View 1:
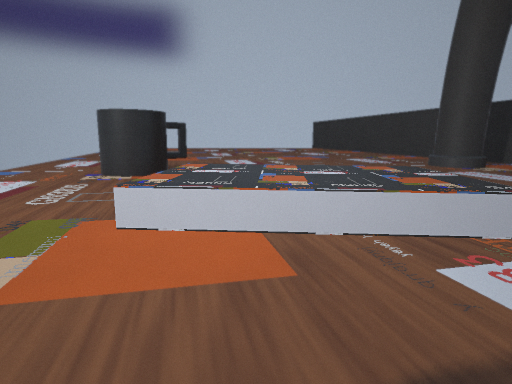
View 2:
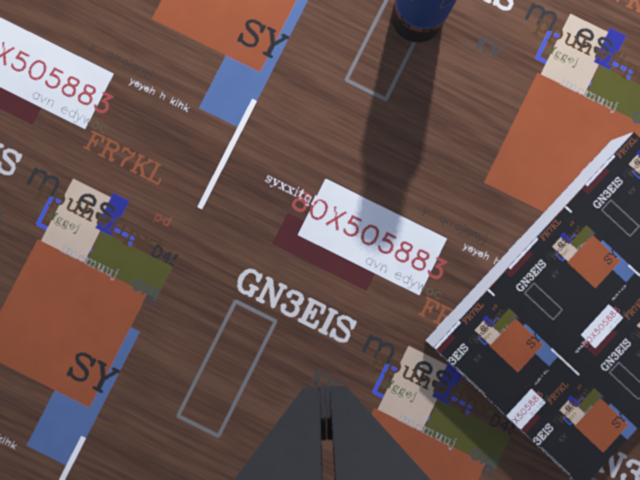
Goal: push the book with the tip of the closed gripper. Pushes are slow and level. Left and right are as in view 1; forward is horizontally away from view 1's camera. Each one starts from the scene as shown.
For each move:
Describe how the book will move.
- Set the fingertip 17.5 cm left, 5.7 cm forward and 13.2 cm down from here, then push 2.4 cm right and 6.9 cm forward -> It slides along with almost no turn.
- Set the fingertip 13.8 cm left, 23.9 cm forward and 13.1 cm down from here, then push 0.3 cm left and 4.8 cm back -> It slides along with almost no turn.
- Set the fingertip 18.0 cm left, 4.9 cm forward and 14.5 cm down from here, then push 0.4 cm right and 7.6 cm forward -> It slides, and turns clockwise by about 20° (seen from above).
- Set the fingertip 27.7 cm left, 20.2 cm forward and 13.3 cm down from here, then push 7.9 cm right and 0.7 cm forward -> It slides, and turns clockwise by about 15° (seen from above).
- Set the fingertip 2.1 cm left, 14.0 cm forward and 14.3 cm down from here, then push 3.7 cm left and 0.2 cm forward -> It slides along with almost no turn.
